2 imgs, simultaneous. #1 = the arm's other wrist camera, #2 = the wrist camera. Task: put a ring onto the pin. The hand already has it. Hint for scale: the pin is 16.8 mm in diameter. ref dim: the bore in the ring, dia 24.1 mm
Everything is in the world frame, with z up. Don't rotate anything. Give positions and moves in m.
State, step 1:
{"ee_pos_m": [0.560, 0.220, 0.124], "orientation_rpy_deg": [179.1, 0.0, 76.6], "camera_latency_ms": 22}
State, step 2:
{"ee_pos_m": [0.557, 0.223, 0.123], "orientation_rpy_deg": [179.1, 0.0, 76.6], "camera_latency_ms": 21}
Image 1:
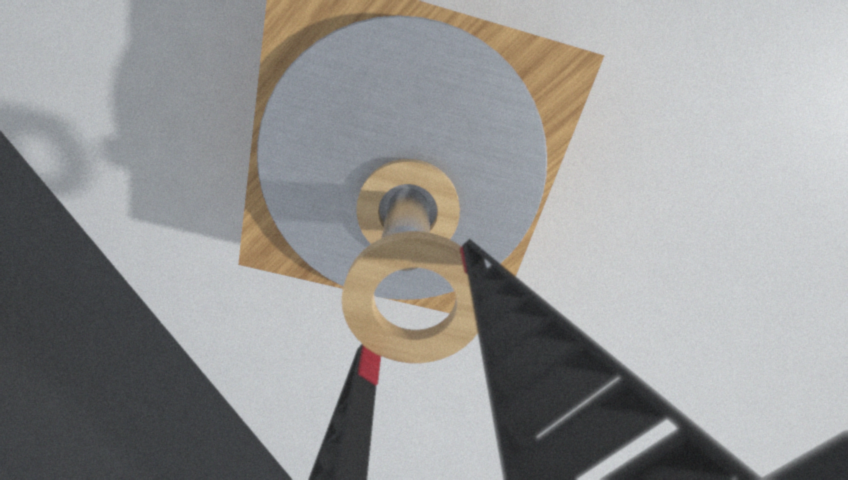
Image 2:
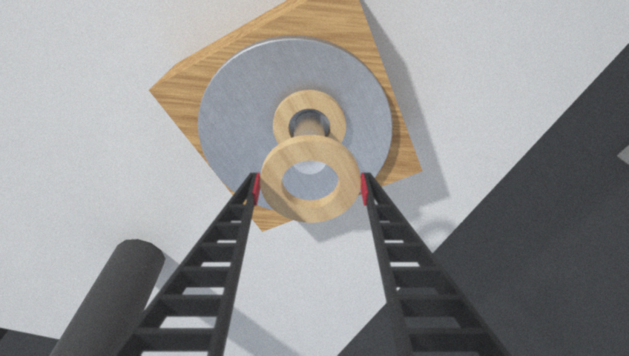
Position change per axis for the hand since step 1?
[-0.003, 0.003, -0.001]
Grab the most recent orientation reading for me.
[179.1, 0.0, 76.6]
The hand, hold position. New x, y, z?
[0.557, 0.223, 0.123]
